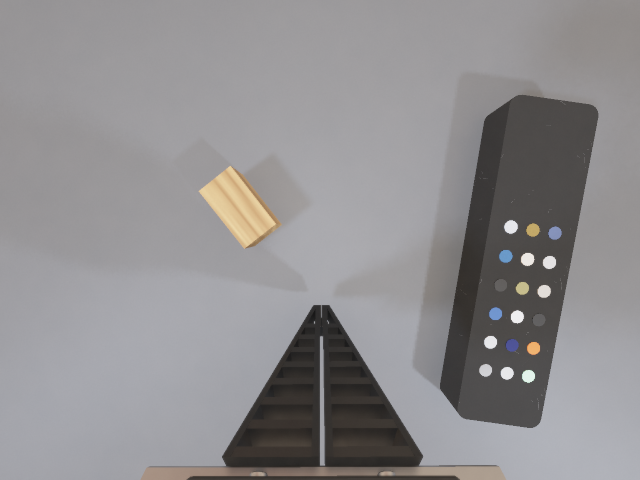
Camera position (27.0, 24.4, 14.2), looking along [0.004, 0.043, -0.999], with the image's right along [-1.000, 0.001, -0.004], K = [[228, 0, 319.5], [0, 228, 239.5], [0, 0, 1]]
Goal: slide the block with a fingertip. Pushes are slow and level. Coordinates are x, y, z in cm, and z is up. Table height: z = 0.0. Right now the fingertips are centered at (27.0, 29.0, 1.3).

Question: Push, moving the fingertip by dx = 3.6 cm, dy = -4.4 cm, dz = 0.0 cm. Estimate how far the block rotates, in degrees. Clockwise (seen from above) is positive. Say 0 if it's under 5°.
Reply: 0
